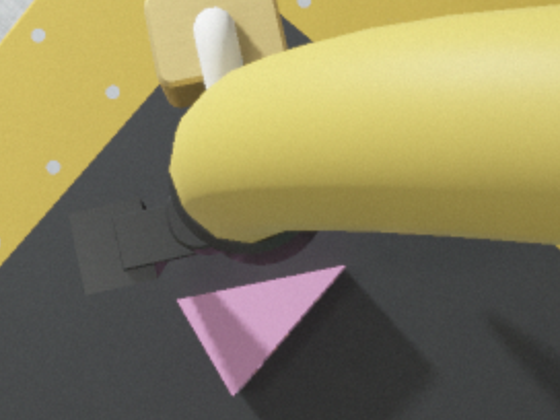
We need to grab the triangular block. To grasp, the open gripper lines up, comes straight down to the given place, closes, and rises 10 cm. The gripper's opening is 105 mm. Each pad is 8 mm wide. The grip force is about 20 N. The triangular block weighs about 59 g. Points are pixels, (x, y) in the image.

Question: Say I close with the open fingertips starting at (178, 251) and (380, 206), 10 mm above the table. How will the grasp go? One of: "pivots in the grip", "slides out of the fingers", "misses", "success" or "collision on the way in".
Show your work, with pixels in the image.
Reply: Way in: clear.
Between the pads: nothing. They close 21 mm to the side of it.
Answer: misses
